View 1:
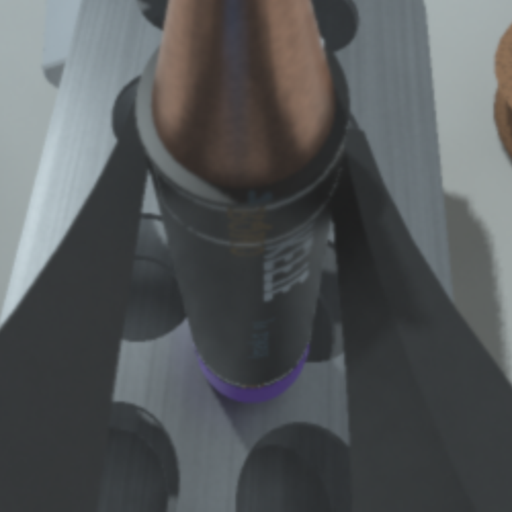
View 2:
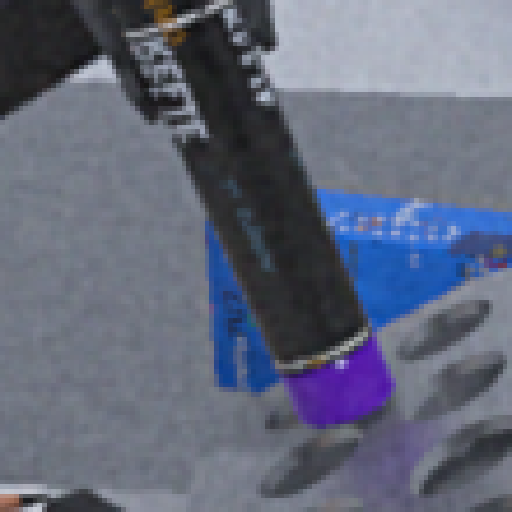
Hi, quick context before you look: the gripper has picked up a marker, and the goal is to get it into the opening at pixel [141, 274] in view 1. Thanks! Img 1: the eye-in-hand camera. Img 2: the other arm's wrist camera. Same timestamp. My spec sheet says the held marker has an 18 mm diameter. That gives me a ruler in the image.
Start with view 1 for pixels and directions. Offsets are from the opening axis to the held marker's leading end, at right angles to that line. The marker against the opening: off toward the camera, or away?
toward the camera
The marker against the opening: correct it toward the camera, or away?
away
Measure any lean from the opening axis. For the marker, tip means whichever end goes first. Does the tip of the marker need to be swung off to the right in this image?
No.
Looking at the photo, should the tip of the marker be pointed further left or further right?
It should be pointed further left.
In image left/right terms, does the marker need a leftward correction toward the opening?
Yes
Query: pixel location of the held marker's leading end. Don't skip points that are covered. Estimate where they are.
(251, 338)
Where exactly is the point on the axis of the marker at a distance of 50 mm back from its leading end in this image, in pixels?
(247, 224)
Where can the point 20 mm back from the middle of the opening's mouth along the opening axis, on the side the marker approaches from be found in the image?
(147, 233)
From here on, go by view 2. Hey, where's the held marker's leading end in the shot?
(348, 404)
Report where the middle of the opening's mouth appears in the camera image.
(453, 386)
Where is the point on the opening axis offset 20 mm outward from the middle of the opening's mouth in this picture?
(395, 289)
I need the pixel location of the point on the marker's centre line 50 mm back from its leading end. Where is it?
(233, 138)
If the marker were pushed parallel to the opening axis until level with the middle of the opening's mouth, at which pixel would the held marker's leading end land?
(357, 418)
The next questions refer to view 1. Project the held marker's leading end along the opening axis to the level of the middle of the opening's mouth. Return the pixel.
(249, 342)
